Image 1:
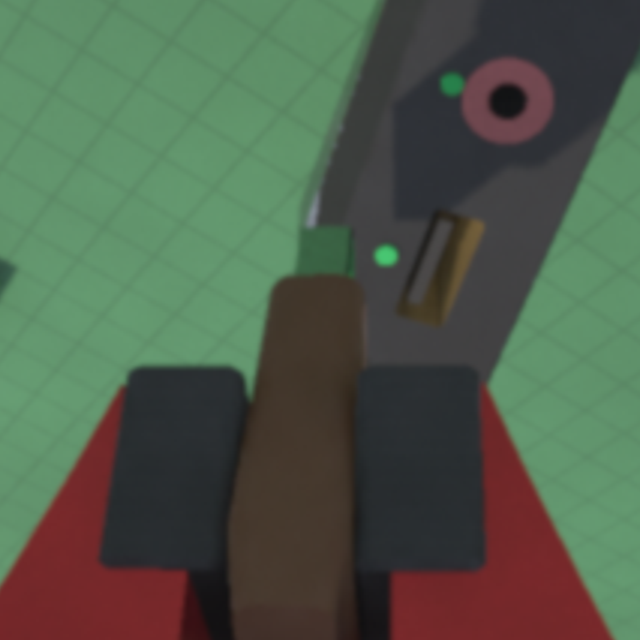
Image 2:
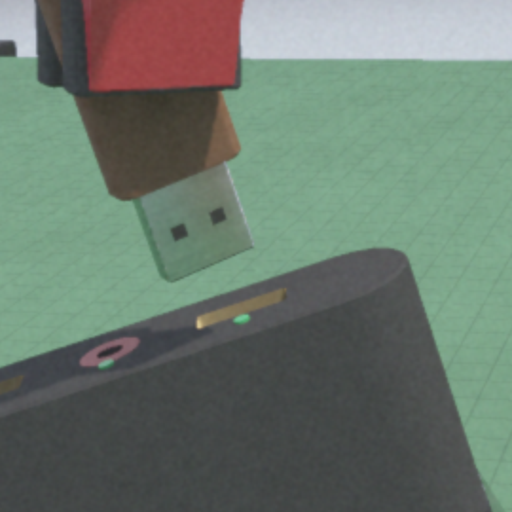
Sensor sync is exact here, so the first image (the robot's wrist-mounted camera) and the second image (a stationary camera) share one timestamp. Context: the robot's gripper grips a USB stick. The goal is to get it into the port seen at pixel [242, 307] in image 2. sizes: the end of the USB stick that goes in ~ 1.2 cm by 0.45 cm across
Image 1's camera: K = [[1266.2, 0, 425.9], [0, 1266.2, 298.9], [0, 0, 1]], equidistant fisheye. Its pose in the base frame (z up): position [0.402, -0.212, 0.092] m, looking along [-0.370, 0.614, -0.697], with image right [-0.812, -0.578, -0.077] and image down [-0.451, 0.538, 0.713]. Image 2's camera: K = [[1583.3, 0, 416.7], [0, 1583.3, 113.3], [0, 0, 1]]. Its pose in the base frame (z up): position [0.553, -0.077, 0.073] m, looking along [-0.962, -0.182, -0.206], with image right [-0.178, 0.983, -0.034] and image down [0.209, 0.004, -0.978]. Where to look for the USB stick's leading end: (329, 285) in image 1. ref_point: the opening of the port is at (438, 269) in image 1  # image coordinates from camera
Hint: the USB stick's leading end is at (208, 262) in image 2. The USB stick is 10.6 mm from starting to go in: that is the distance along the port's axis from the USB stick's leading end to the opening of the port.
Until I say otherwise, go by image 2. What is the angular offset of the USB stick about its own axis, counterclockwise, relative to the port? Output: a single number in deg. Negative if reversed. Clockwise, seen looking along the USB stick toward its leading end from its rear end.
+19.3

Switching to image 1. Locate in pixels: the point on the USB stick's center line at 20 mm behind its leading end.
(315, 421)

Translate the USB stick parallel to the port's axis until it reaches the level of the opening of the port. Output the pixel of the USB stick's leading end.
(335, 229)

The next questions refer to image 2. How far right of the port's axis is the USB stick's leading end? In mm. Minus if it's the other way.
-2.2

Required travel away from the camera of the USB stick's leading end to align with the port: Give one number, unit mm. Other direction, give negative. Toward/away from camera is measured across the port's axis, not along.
+10.6

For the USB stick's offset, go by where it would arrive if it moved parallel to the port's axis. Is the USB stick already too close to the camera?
Yes

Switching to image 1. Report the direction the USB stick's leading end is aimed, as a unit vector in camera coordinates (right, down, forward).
[-0.01, -0.52, 0.86]

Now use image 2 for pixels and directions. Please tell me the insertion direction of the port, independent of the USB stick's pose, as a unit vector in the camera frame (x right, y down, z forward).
[0.29, 0.93, 0.22]

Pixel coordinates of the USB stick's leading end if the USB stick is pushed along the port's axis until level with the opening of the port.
(234, 337)

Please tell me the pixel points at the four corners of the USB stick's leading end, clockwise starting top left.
(159, 277), (244, 241), (256, 246), (169, 284)

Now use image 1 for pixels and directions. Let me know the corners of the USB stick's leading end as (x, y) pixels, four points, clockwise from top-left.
(300, 225), (353, 225), (357, 342), (307, 342)

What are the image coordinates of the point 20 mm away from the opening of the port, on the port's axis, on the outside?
(443, 388)
